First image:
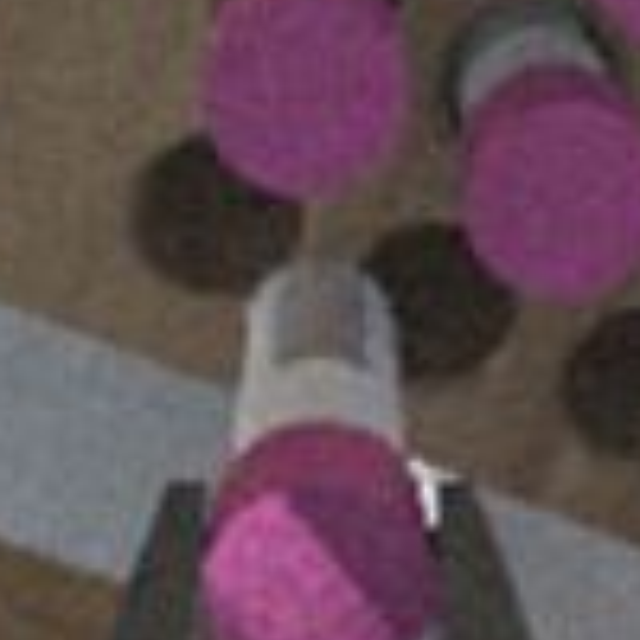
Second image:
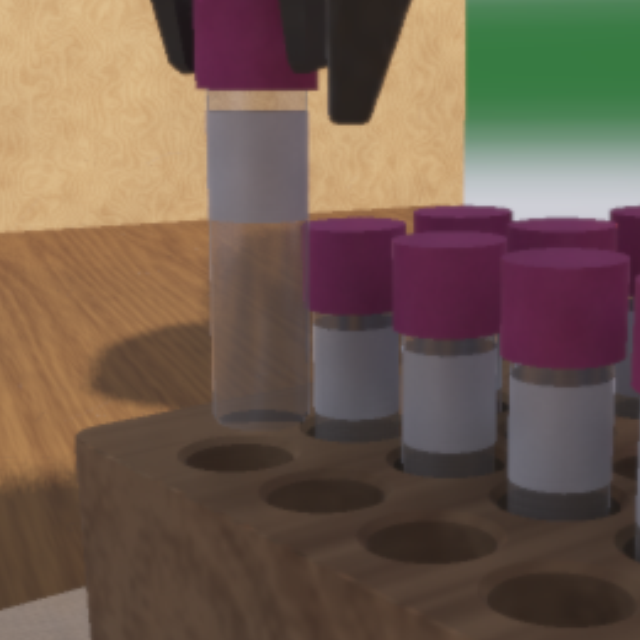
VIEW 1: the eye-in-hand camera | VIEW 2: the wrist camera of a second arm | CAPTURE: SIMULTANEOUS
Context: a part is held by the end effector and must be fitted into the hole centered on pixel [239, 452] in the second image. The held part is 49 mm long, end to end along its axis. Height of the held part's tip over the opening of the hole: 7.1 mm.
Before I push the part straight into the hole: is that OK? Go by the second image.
Not yet. Shift the part 2.9 mm left and 9.9 mm away from the camera. Then guide it straight in.
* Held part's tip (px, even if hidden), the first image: [320, 326]
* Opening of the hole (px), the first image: [219, 220]
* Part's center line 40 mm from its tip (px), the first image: [320, 530]
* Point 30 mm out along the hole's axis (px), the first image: [200, 357]
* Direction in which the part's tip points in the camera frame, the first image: [0.00, -0.39, 0.92]
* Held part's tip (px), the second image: [261, 419]
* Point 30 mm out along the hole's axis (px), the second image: [228, 219]
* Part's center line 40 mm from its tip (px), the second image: [256, 76]
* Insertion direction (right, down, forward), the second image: [0.02, 0.96, 0.28]
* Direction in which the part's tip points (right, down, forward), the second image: [0.00, 0.97, 0.25]
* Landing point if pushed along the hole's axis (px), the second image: [263, 475]
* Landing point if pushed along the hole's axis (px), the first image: [320, 295]
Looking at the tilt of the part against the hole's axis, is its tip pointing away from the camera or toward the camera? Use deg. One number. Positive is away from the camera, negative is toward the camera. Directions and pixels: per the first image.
2
